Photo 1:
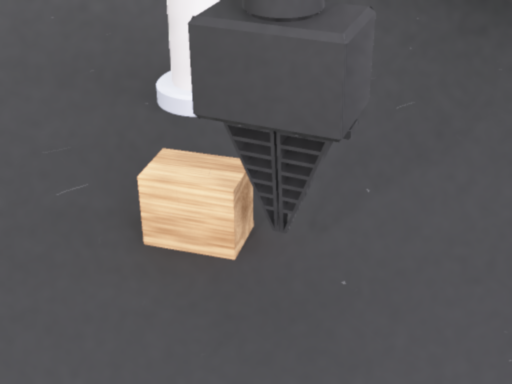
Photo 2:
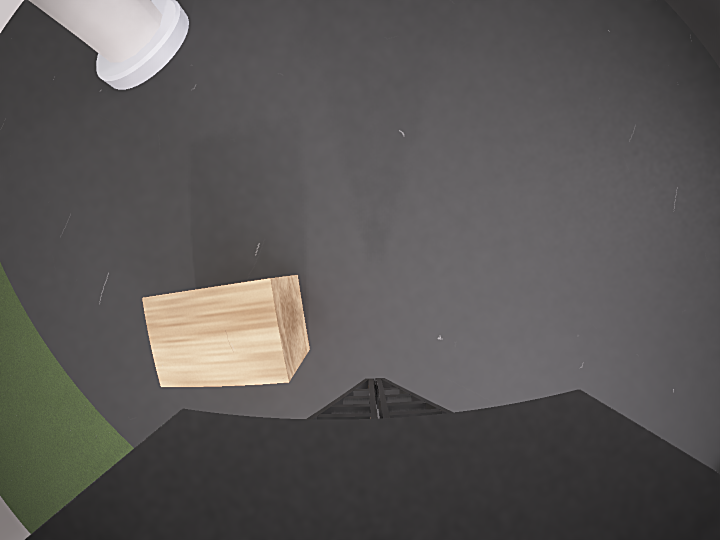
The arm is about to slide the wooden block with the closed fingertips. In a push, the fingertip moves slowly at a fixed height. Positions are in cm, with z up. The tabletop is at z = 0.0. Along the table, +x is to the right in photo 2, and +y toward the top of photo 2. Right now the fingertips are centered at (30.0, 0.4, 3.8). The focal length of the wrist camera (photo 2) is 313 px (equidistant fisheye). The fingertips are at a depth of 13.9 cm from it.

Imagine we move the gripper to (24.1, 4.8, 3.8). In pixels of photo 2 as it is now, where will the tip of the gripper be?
(246, 290)

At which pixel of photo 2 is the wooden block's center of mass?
(231, 327)

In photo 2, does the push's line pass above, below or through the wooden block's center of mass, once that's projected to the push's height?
Above it

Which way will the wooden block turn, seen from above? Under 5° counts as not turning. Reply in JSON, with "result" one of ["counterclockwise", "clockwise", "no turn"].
{"result": "counterclockwise"}

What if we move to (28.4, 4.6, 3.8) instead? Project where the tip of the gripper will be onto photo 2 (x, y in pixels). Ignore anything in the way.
(339, 294)
